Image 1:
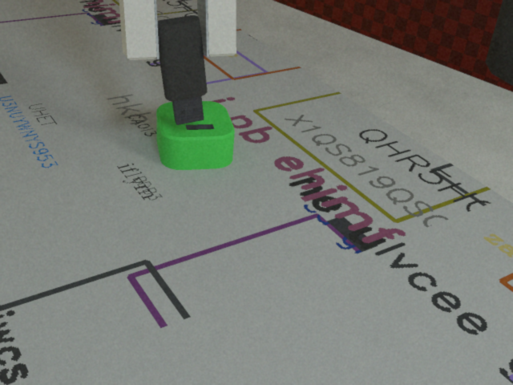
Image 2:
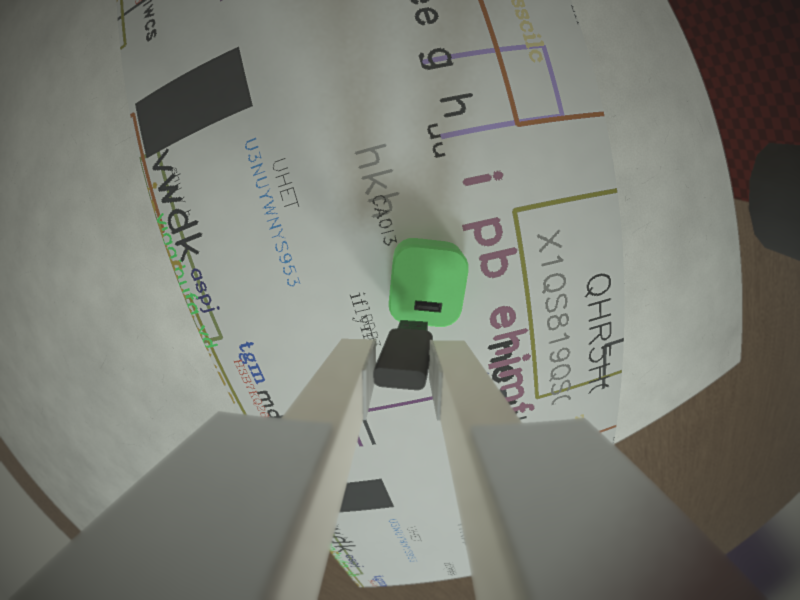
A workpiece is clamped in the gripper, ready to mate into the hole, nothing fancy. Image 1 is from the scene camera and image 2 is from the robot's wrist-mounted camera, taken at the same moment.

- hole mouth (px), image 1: [199, 127]
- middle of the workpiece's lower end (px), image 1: [189, 120]
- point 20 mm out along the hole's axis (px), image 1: [201, 85]
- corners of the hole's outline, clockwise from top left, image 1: [185, 124], [212, 124], [214, 129], [186, 130]
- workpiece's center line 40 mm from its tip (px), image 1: [178, 30]
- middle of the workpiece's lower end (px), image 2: [414, 325]
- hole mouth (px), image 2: [428, 306]
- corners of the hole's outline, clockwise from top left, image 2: [414, 300], [442, 302], [441, 312], [413, 310]
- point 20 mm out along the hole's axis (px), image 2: [431, 325]
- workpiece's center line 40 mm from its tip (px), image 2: [400, 373]
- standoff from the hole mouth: 6.8 mm
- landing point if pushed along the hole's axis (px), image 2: [413, 318]
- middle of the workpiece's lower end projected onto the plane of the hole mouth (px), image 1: [189, 134]
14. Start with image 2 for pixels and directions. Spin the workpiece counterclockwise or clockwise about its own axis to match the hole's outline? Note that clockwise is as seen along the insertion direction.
clockwise
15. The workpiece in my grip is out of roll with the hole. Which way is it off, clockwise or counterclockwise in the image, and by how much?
Counterclockwise, by 5°.
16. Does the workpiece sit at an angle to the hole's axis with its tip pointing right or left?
right
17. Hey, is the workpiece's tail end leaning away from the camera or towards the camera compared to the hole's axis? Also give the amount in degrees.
towards, 2°
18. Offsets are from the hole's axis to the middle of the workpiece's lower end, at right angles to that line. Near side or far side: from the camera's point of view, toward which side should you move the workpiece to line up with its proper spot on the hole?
Near side
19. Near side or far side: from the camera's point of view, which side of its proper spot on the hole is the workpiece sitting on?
Far side
